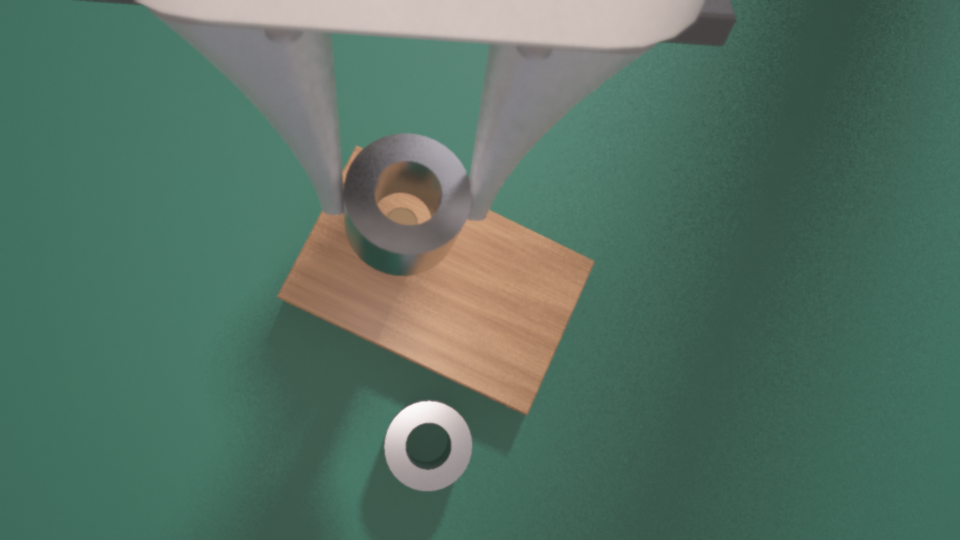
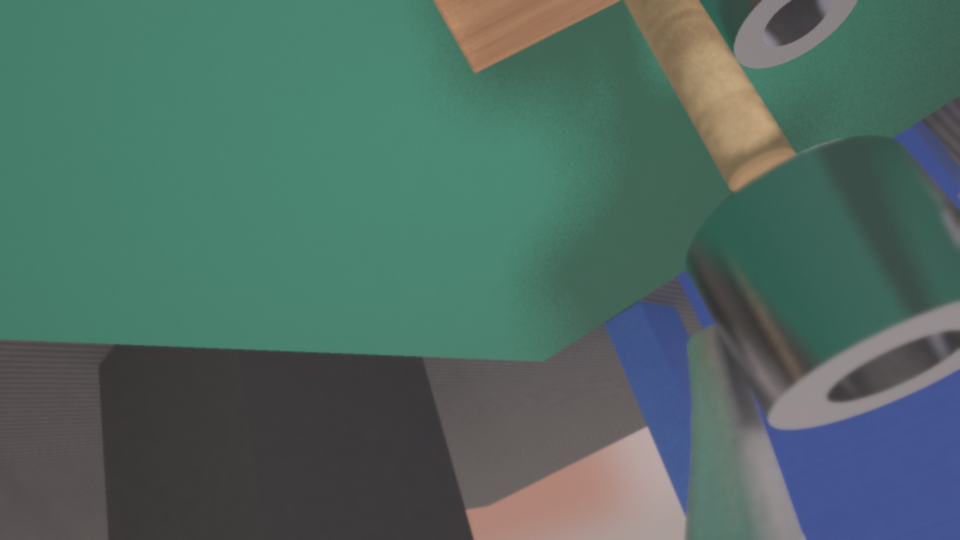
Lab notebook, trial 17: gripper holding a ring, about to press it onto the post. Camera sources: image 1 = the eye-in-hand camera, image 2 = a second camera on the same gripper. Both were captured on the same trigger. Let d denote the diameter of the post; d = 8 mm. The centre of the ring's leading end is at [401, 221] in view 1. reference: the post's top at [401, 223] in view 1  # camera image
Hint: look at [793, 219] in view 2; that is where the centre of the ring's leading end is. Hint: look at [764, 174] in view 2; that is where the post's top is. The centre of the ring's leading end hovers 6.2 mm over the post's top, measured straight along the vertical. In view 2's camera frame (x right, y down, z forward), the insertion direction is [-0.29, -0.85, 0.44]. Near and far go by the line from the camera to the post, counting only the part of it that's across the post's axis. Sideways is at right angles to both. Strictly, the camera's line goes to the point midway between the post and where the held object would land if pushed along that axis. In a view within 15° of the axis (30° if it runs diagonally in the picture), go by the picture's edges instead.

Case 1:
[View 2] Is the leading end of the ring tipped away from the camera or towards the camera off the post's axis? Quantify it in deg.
Away, 6°

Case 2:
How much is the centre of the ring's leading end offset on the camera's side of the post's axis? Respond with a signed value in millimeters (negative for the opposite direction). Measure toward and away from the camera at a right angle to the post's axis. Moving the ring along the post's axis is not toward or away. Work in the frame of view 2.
-1
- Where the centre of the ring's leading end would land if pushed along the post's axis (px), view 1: [401, 226]
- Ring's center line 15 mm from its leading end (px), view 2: [869, 331]
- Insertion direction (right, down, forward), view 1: [-0.11, 0.14, 0.98]
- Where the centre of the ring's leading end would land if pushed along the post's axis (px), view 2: [767, 176]

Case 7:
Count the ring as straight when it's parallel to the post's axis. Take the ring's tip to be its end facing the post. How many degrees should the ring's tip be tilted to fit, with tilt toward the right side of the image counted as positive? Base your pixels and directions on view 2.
3°

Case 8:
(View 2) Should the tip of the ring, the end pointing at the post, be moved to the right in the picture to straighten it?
Yes
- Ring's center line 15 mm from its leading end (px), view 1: [407, 199]
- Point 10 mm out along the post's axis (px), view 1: [401, 213]
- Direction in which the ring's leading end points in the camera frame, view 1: [-0.18, 0.24, 0.95]
